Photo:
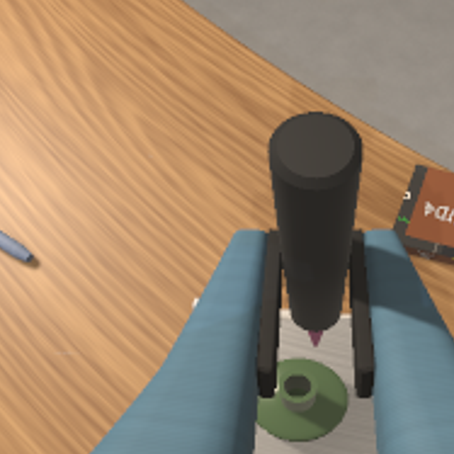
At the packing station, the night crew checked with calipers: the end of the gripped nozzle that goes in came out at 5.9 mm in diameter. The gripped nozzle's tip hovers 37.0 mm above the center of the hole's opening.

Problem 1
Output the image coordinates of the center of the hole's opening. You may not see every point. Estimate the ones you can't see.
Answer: (297, 385)
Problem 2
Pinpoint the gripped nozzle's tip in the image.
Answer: (315, 345)
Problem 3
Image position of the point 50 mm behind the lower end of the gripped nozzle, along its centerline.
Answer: (315, 301)
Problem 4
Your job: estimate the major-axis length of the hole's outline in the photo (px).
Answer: 28 px
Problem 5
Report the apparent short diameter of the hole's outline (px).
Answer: 23 px
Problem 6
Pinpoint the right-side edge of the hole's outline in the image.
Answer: (311, 386)
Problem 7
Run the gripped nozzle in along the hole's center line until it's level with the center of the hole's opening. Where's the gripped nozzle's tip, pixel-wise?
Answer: (313, 364)
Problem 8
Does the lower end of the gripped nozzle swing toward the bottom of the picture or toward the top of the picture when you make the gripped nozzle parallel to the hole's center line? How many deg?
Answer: 0 degrees
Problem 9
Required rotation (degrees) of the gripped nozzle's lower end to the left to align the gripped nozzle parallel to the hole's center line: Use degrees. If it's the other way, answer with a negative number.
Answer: 1
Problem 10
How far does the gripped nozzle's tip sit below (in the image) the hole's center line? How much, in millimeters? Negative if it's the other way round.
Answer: -7.5
